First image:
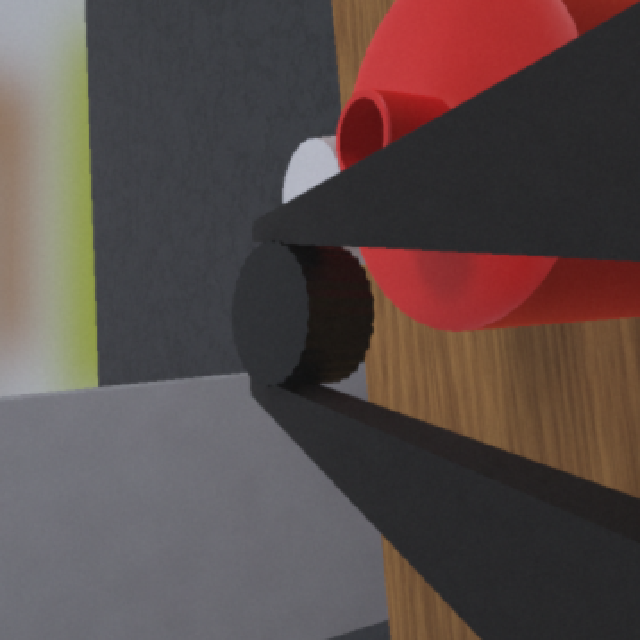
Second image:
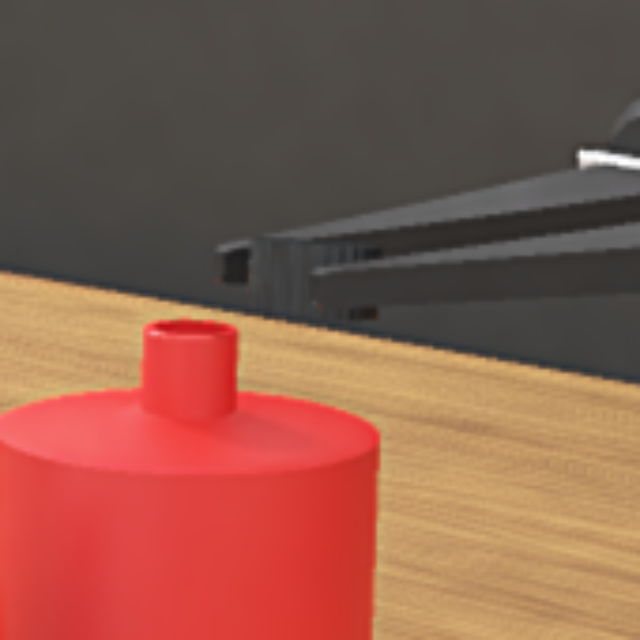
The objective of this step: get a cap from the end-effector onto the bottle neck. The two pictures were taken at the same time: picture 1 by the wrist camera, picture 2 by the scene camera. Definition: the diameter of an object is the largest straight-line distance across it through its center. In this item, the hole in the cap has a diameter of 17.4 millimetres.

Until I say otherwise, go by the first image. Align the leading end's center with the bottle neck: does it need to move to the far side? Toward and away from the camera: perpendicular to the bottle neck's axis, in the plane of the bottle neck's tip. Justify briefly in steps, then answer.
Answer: The first image: leading end at (330, 313), bottle neck at (360, 137)
The second image: leading end at (311, 314), bottle neck at (191, 327)
Let g be the gap along the axis, d the offset away from the first image's camera, and s the offset downward in the first image
s ≈ 27.9 mm
In the first image it looks 2.2 mm out along the axis: 0.84 g + 0.54 d - 0.07 s = 2.2
In the second image it looks 19.2 mm across the axis (right is positive): -0.78 d + 0.63 s = 19.2
Solving: g = 6.3 mm, d = -2.1 mm
So: Yes

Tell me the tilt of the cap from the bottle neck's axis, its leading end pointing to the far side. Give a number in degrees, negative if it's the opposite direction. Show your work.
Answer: Leading end at (330, 313)
10 mm back along its center line: (276, 312)
If it were straight, that would be at (273, 316)
The difference has a component of 3.1 px to the near side
At about 3.12 px/mm, that's 3.1 / 3.12 = 1.0 mm
Its tail end leans asin(1.0 / 10) = 6° that way, so its leading end points to the far side
So: +6

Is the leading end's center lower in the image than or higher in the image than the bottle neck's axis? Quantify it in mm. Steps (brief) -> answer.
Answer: Leading end at (330, 313), bottle neck at (360, 137)
Gap along the axis ≈ 6.4 mm
Pushed straight on, it lands at (365, 311)
Its miss has a component of 173.5 px toward the bottom of the picture
Scale that way ≈ 6.22 px/mm
Offset = 173.5 / 6.22 = 27.9 mm
So: Lower, 27.9 mm

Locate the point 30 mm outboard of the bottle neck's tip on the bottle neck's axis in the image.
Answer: (183, 122)

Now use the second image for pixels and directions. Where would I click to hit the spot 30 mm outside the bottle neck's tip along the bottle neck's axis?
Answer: (198, 147)

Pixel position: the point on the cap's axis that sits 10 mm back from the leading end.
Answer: (316, 252)

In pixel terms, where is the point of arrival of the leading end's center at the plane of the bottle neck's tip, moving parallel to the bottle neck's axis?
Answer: (310, 354)
